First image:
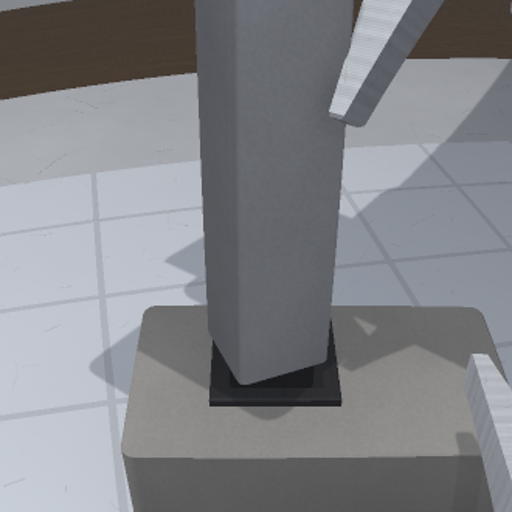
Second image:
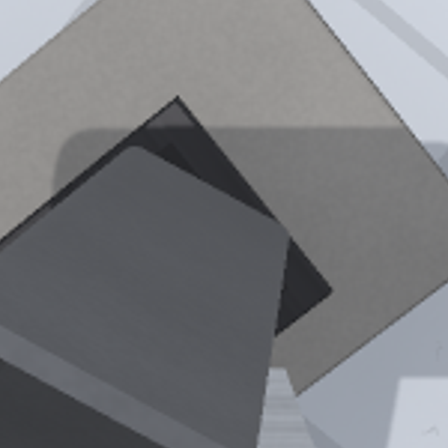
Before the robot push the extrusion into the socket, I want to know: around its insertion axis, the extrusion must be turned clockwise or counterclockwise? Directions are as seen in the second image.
Clockwise
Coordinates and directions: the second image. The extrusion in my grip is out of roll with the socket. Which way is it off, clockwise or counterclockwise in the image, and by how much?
Counterclockwise, by 23°.
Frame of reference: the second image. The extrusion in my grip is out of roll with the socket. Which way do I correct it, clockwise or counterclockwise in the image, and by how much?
Clockwise, by 23°.
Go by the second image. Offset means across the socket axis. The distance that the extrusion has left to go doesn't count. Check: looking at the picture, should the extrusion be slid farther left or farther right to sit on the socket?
Farther left
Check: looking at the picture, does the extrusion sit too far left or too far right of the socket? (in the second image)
Too far right
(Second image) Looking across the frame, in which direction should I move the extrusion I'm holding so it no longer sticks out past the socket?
To the left.
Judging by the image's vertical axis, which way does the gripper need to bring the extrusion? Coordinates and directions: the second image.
Down
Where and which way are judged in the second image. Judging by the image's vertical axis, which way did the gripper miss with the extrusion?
Up
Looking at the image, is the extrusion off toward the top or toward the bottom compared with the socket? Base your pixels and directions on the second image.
It's off toward the top of the image.
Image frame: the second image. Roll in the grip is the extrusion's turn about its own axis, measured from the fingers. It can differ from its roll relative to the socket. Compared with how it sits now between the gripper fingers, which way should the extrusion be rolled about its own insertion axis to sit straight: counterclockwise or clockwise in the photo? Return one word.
counterclockwise
